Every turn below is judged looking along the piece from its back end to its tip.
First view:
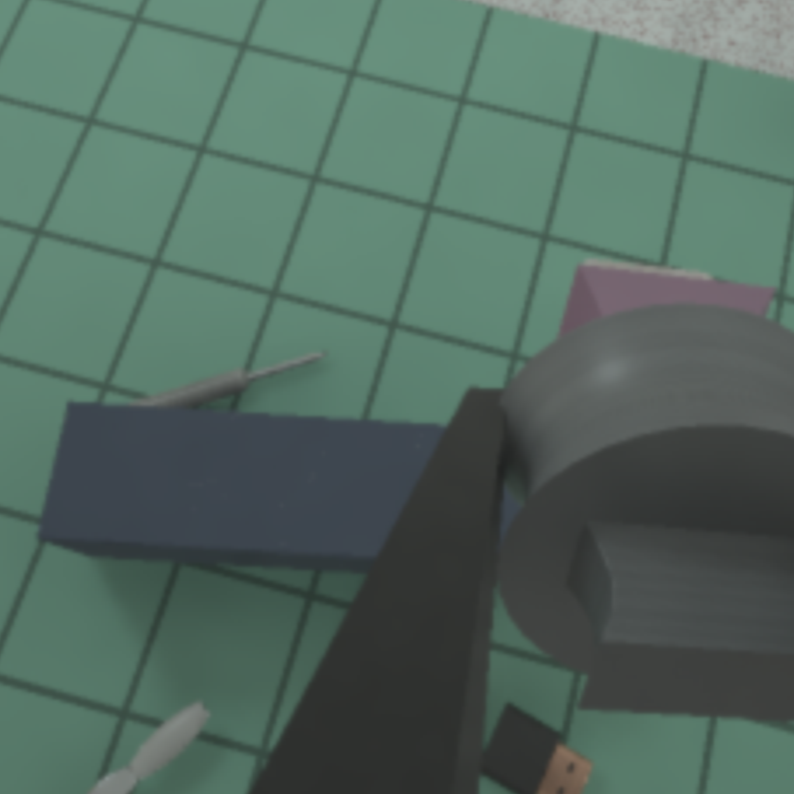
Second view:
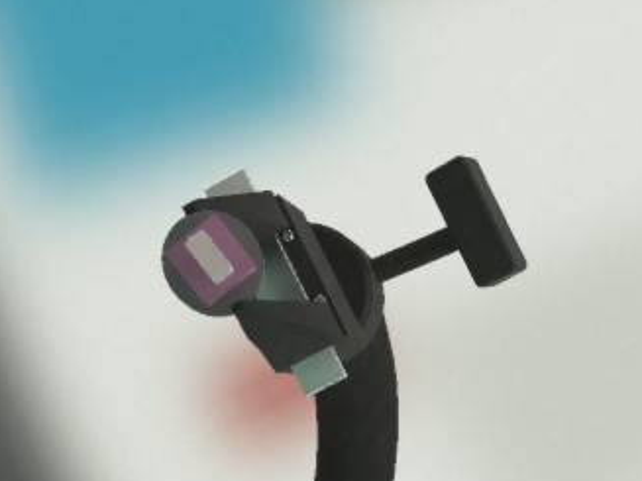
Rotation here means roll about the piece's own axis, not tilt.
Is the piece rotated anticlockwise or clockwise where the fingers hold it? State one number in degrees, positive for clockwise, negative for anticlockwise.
+12
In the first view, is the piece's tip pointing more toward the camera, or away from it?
away
